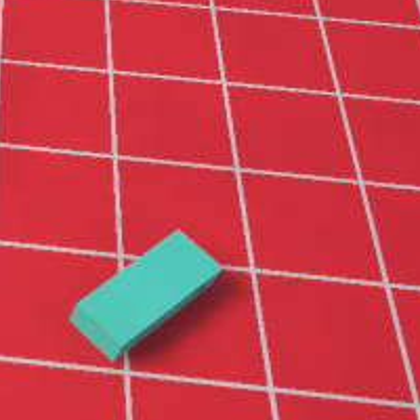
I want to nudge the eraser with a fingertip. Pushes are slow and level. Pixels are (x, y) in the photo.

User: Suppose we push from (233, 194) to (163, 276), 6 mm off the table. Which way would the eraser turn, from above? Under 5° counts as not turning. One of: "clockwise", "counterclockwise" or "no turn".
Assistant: no turn
